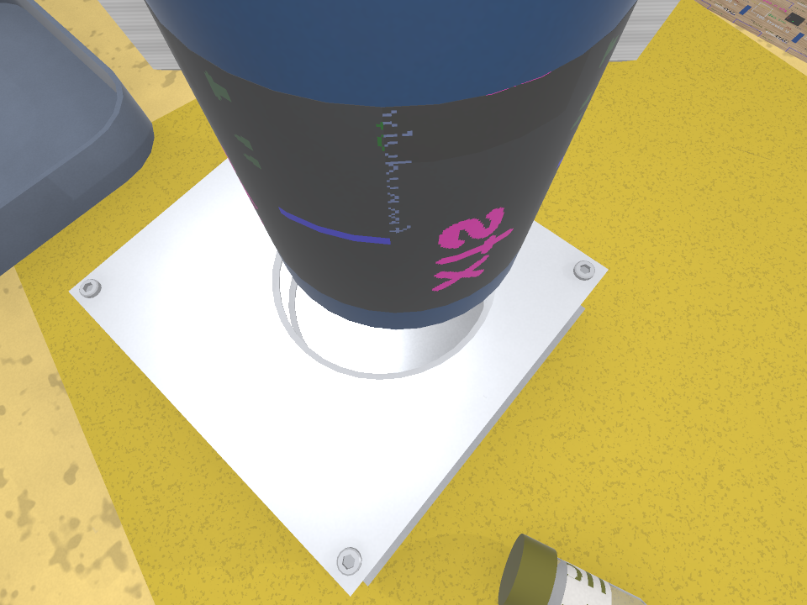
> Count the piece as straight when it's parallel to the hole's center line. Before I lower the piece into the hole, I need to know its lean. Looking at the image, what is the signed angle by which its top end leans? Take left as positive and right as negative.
-2.7°

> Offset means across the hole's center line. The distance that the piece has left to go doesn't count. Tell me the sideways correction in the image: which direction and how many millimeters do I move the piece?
Left, 7 mm

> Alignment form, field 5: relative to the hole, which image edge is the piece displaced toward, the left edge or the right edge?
Right edge
